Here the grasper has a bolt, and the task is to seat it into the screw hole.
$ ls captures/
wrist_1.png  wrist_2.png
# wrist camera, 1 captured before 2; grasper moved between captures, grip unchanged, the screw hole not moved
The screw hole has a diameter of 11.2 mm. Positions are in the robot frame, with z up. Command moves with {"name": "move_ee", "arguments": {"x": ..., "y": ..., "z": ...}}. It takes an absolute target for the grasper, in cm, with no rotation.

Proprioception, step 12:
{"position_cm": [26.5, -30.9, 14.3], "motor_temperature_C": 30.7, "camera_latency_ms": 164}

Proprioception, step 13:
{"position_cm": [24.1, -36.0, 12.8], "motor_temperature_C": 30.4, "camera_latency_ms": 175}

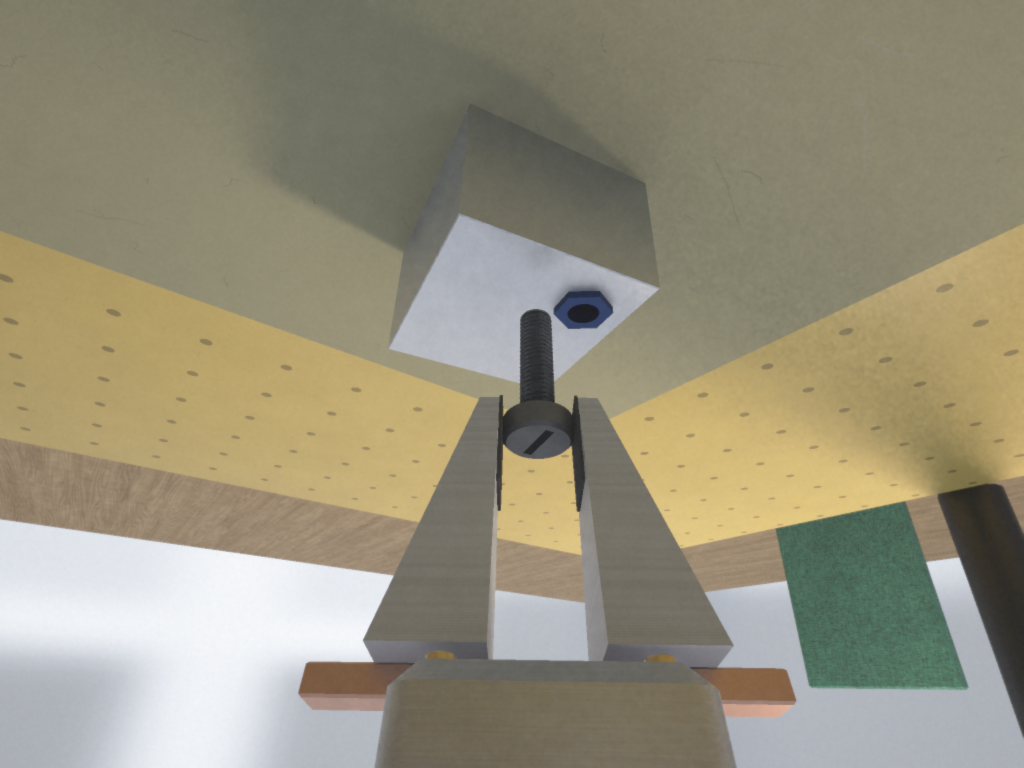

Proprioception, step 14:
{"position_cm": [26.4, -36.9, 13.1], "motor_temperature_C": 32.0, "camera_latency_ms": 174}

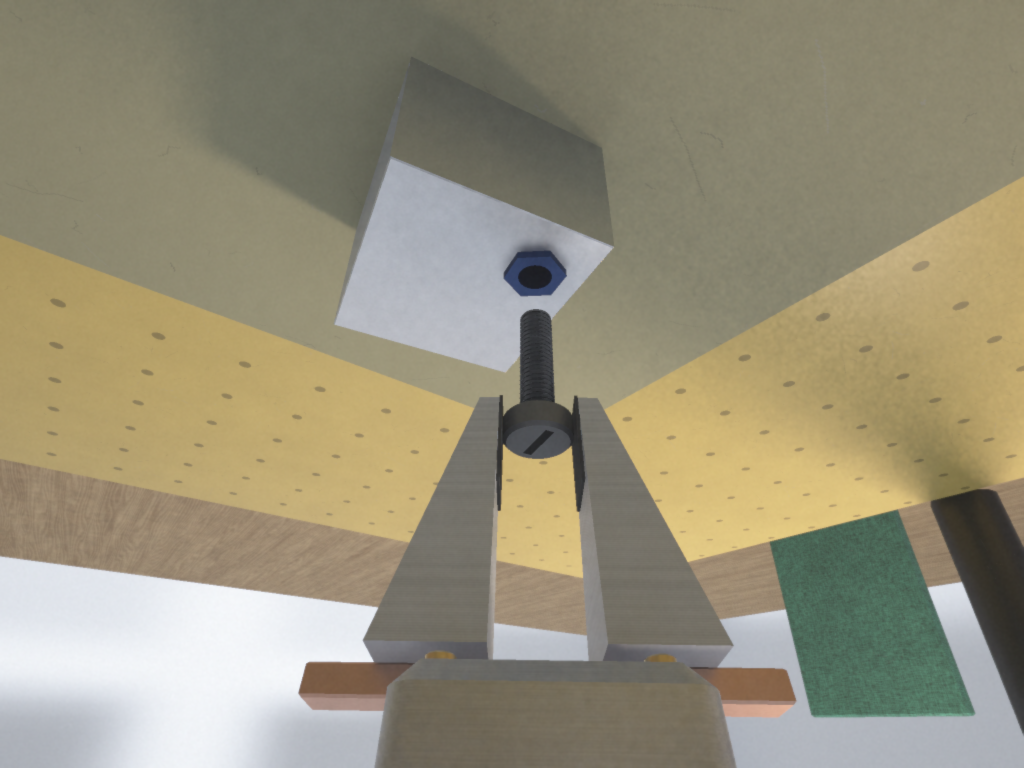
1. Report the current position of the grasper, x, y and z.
[26.4, -36.9, 13.1]
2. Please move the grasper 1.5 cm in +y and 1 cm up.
{"name": "move_ee", "arguments": {"x": 26.4, "y": -35.4, "z": 14.1}}
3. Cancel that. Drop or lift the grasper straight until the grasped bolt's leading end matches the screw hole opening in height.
{"name": "move_ee", "arguments": {"x": 26.4, "y": -36.9, "z": 11.5}}
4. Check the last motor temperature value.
32.0 C
